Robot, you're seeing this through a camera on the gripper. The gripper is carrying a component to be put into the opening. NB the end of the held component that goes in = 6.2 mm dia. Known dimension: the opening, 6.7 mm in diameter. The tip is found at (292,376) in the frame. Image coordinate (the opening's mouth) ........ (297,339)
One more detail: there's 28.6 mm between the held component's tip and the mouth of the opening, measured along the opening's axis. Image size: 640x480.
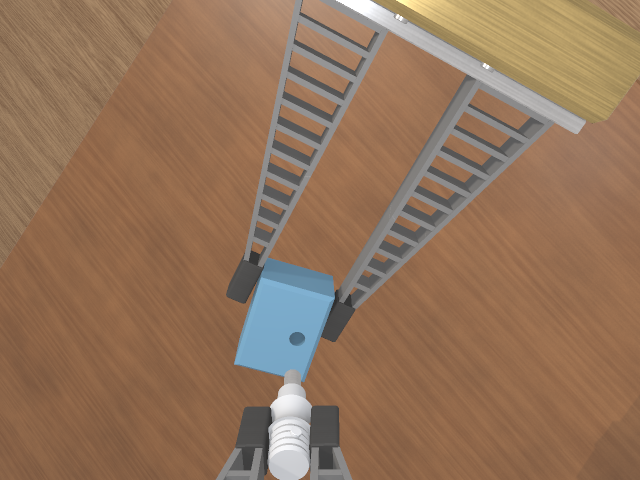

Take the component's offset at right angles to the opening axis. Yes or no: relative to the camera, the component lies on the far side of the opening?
No

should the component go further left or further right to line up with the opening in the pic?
further right

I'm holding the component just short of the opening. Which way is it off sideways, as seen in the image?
Left.

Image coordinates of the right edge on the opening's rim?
(305,339)

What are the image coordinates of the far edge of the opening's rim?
(296,345)

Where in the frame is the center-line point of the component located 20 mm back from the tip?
(291,410)

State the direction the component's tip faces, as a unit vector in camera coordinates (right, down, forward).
[-0.02, -0.36, 0.93]

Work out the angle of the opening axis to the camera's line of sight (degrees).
31

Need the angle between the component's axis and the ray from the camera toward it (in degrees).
34

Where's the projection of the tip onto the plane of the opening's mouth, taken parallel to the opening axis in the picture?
(294,336)

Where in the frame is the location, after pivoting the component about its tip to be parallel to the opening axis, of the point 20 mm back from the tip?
(291,410)
